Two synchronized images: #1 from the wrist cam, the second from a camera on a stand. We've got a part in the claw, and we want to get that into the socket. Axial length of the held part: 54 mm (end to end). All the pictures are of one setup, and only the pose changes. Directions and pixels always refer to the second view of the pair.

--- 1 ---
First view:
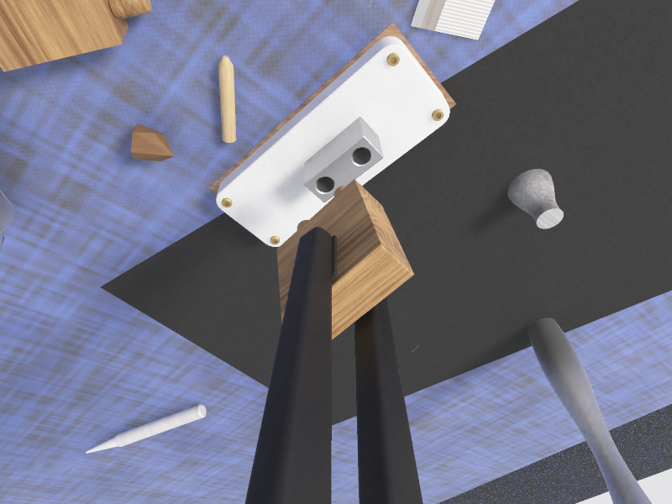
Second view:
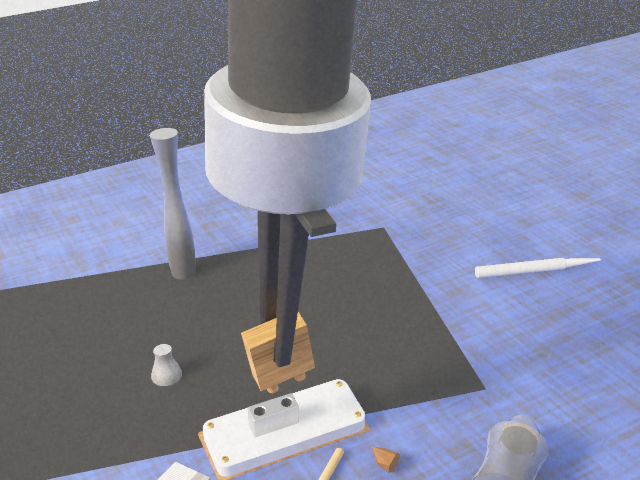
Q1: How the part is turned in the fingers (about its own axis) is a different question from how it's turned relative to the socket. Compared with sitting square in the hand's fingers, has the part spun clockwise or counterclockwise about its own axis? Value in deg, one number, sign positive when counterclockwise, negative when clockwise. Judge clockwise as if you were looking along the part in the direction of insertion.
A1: 0

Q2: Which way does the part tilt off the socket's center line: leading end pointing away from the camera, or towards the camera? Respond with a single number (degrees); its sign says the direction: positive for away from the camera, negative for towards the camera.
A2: 5

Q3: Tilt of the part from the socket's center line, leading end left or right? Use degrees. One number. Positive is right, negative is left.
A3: 8
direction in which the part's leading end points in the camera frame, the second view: [0.12, 0.72, 0.68]
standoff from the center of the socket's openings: 20.1 mm

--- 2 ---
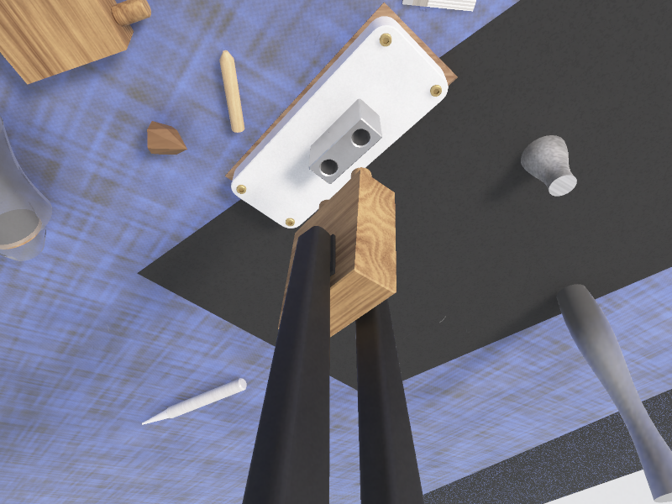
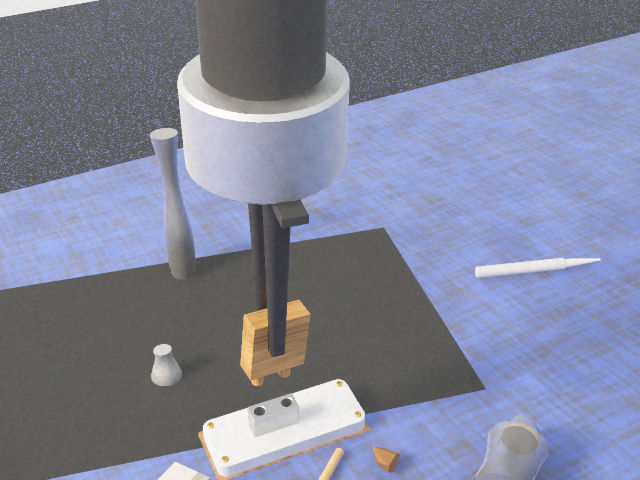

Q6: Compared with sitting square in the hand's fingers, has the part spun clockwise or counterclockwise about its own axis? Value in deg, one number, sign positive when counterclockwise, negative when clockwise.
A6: 11

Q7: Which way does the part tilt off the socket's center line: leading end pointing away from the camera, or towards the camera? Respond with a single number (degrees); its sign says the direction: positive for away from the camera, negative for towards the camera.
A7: -2

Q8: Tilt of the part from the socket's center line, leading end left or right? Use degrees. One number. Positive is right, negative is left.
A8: -5
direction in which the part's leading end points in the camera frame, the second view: [-0.11, 0.80, 0.59]
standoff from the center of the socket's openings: 30.0 mm

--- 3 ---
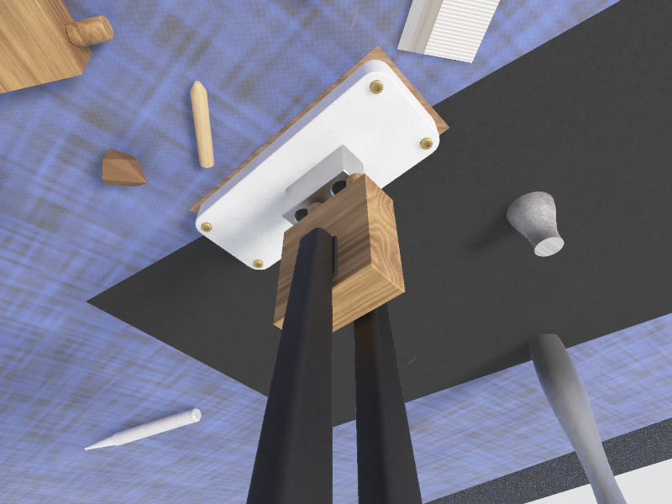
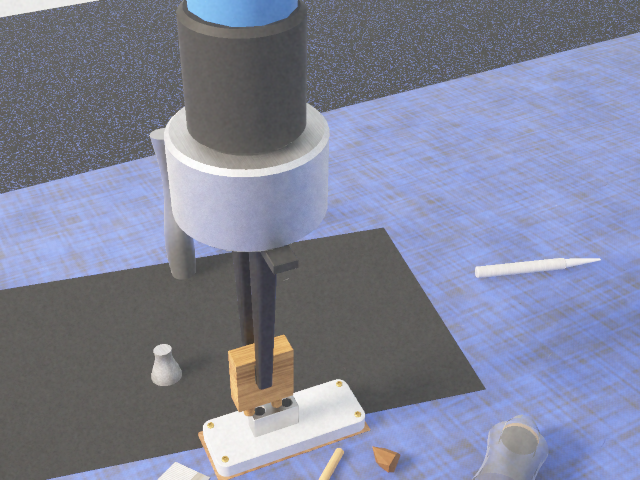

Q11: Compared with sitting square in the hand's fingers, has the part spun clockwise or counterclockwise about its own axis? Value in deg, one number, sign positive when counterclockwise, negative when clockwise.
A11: 0

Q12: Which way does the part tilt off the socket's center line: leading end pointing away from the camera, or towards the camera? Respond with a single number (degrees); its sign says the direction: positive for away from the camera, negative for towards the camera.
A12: 0

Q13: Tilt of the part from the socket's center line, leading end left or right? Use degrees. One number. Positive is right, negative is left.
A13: 0
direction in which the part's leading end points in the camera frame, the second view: [-0.01, 0.79, 0.62]
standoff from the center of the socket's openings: 1.5 mm

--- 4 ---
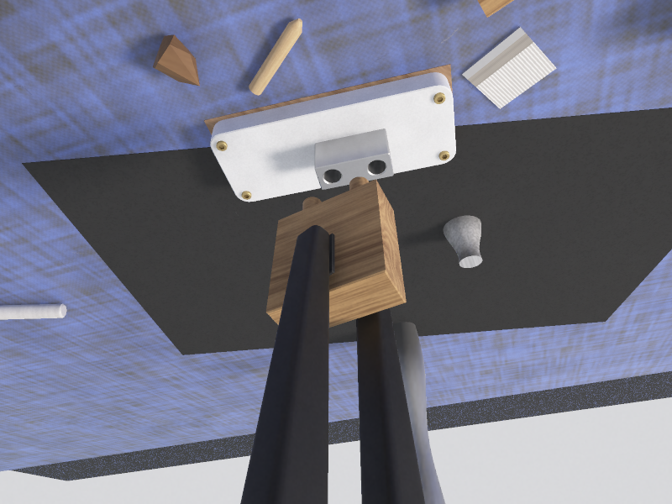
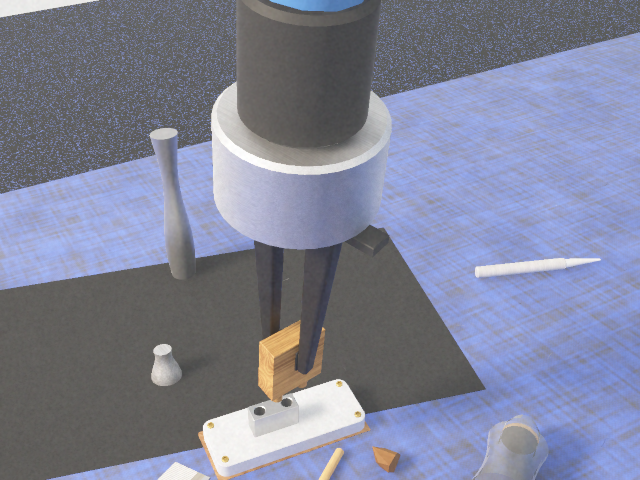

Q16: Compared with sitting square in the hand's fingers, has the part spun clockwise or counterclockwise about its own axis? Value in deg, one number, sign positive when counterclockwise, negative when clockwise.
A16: -15

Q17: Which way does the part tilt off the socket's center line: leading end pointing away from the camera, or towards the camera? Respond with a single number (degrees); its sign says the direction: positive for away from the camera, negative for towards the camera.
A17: 6

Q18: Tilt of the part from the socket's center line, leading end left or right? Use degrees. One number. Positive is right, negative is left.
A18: -2
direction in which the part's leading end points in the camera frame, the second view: [-0.06, 0.72, 0.69]
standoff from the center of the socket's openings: 27.3 mm
